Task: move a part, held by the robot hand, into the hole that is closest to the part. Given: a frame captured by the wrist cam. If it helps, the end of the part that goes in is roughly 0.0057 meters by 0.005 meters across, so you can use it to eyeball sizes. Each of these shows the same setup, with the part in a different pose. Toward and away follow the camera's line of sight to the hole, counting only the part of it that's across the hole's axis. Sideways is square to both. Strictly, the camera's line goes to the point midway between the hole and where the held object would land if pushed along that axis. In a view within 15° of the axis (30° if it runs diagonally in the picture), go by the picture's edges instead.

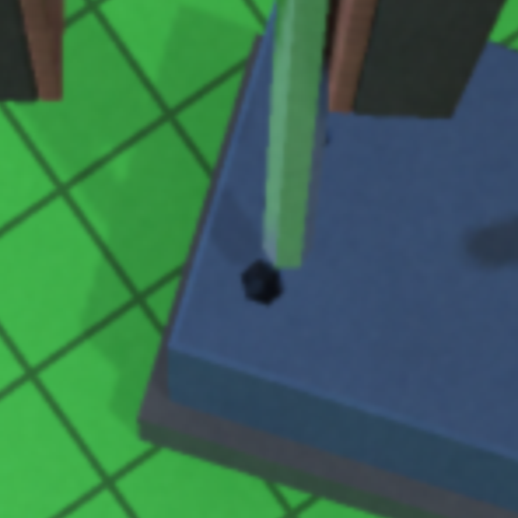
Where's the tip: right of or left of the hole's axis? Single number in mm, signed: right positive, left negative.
2.2

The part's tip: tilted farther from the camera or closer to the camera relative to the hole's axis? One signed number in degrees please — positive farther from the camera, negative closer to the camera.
-7
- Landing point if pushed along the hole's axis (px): (280, 287)

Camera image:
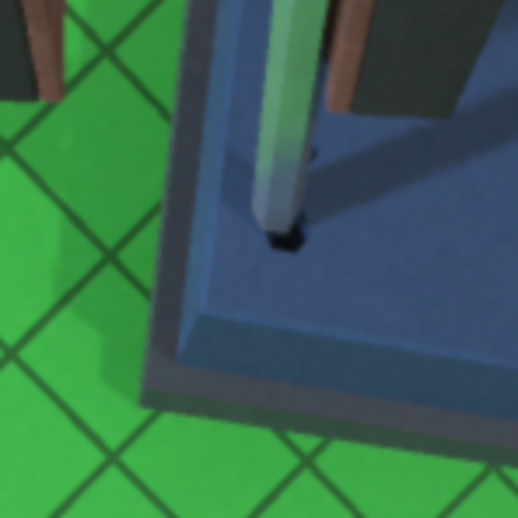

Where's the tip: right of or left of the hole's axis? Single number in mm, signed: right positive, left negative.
-2.0
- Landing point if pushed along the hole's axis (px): (275, 213)

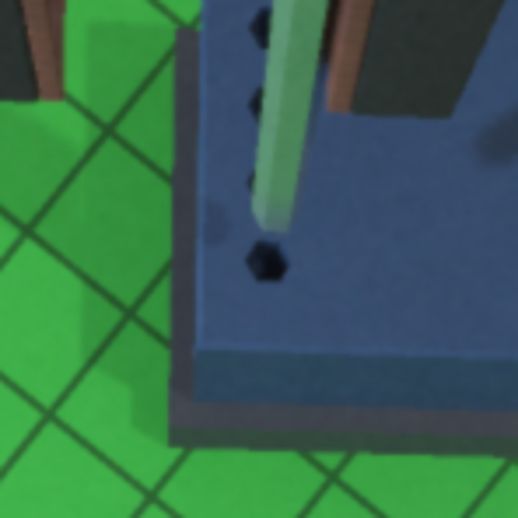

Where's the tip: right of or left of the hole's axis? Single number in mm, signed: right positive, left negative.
0.0

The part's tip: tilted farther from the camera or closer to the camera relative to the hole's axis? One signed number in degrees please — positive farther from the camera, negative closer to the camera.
0
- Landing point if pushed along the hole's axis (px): (268, 261)

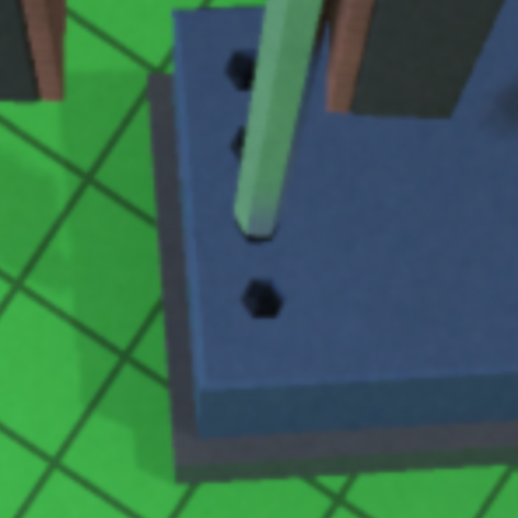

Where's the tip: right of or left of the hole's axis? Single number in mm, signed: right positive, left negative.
-2.0

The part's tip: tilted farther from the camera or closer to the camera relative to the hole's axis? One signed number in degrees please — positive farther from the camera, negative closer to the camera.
-1
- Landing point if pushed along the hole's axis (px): (251, 275)

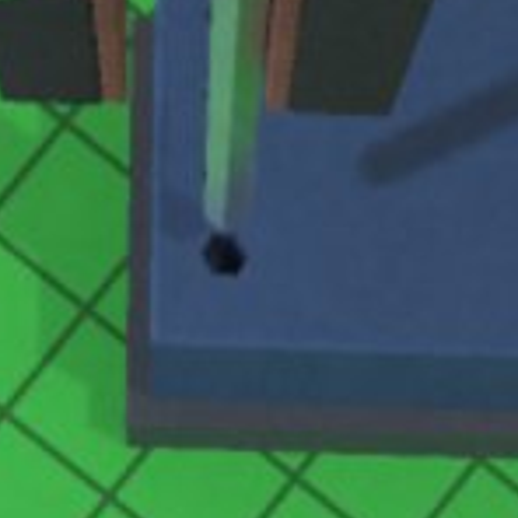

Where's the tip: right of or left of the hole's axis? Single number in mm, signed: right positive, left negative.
-0.2

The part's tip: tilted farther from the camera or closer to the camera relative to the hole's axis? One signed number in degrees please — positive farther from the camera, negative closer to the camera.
0
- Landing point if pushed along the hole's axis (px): (224, 244)

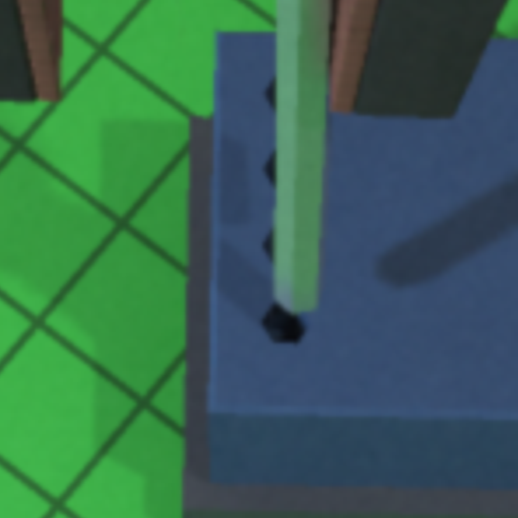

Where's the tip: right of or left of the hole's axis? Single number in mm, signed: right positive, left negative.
1.2

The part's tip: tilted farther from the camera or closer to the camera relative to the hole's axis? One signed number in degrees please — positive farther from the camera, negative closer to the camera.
-10
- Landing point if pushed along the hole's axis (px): (296, 322)
